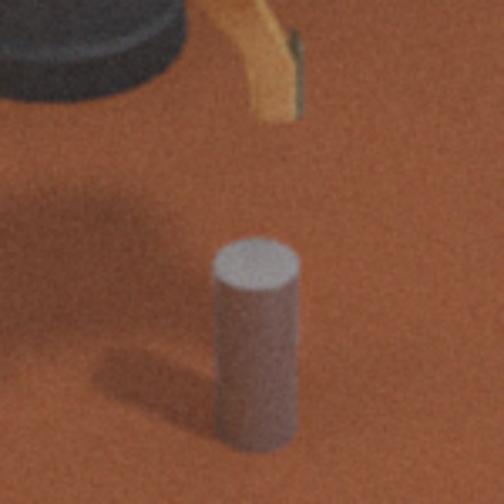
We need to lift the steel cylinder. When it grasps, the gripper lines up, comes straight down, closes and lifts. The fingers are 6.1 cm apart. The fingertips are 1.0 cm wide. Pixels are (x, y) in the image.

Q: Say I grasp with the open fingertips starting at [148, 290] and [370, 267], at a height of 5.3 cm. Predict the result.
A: It's held firmly, and lifts cleanly.
